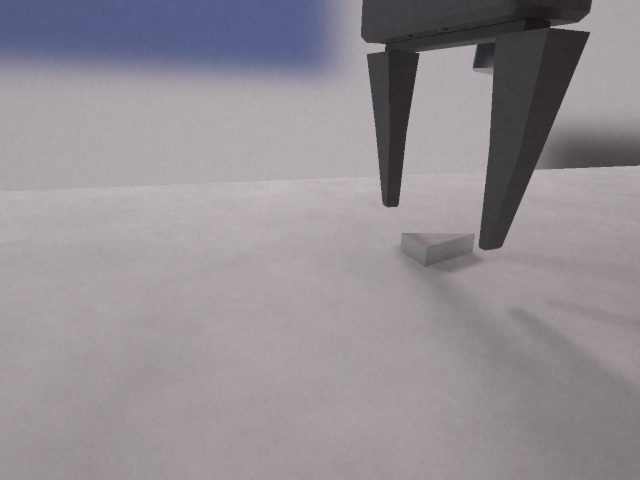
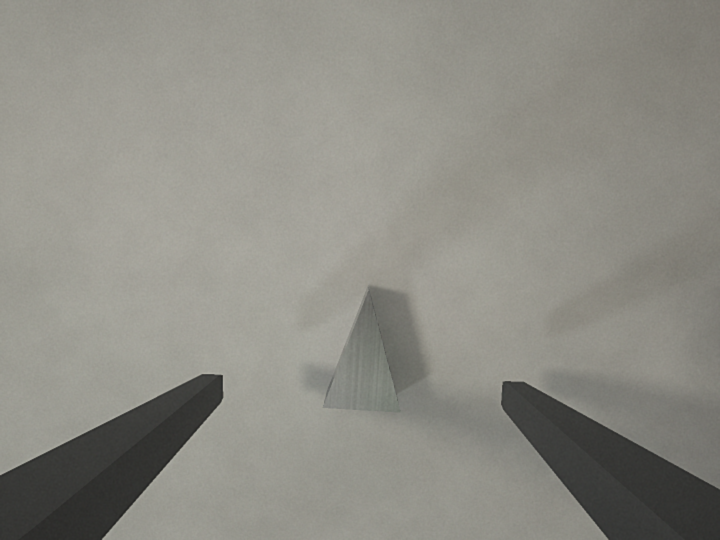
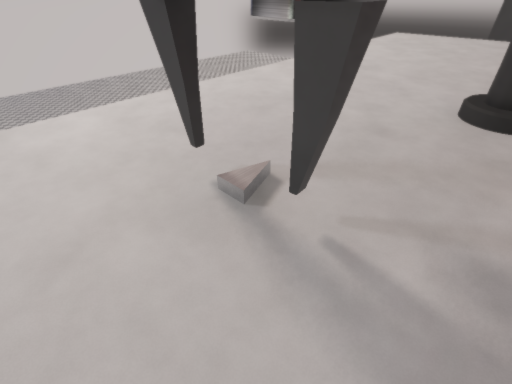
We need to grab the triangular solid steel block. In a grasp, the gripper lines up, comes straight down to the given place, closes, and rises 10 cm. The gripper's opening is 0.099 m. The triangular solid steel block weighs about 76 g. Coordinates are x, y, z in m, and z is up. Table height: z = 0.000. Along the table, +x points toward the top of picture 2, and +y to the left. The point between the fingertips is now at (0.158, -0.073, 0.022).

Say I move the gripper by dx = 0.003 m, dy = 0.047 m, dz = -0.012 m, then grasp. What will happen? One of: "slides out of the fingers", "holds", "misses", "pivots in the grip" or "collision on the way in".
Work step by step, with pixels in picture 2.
Open fingertips: (124, 363) and (368, 368)
Their height above the table: 0.010 m
Way in: a finger hits the triangular solid steel block at (380, 362).
Answer: collision on the way in
